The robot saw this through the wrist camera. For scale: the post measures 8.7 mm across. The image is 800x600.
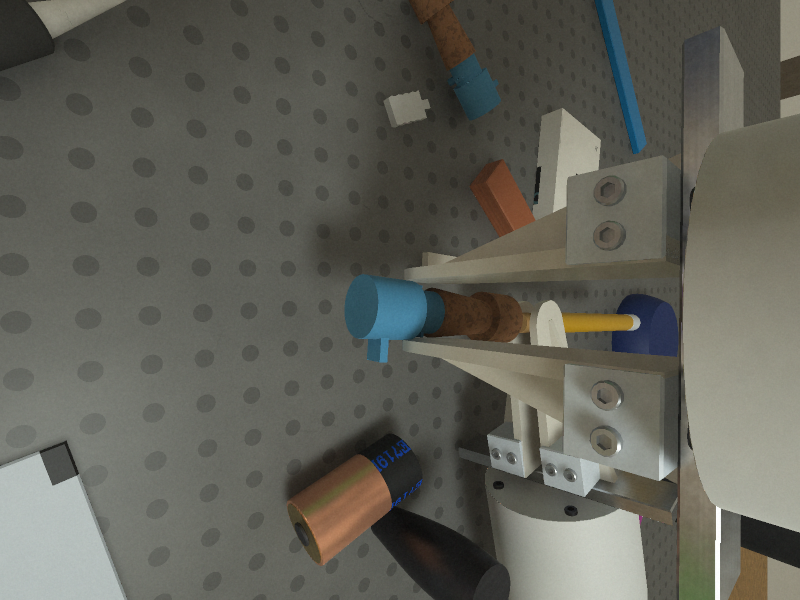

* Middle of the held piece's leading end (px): [503, 319]
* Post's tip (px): [517, 322]
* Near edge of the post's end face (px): [527, 322]
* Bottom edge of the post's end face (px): [518, 332]
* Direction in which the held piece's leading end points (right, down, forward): [0.80, 0.09, 0.59]
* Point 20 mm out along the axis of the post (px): [489, 322]
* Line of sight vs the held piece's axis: 39 degrees
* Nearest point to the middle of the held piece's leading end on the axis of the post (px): [490, 322]
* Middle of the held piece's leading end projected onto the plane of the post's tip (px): [530, 319]
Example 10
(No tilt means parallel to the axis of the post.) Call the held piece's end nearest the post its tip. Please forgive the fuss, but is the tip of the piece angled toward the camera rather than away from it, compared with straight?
Yes
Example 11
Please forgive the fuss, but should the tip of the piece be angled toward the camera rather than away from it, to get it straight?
No
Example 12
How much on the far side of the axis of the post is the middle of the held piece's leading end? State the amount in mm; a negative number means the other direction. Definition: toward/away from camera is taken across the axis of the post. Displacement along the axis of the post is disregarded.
-6
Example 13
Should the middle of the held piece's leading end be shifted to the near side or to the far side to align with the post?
Far side
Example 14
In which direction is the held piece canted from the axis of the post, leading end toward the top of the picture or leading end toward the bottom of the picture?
Down
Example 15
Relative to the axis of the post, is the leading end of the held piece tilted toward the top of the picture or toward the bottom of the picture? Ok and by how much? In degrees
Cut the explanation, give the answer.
Down, 3 degrees
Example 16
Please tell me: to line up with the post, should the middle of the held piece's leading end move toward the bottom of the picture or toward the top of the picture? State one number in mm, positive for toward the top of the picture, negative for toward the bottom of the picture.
-1
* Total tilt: 6 degrees
